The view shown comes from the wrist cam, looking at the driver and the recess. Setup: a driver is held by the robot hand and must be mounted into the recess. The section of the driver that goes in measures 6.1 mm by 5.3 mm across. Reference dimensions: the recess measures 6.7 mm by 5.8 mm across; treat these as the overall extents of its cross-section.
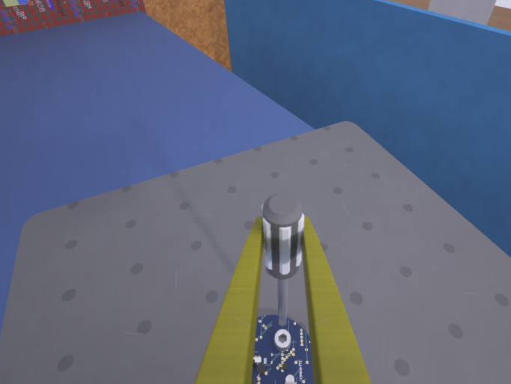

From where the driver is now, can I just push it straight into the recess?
Yes. It's lined up and straight, so slide it straight in.
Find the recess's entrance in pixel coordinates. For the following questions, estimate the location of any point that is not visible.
(282, 337)
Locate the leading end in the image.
(282, 322)
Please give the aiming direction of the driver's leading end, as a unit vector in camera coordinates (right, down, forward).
[0.00, 0.78, 0.62]
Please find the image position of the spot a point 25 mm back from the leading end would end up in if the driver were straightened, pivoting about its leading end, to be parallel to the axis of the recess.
(282, 305)
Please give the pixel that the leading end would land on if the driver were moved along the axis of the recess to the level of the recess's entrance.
(282, 337)
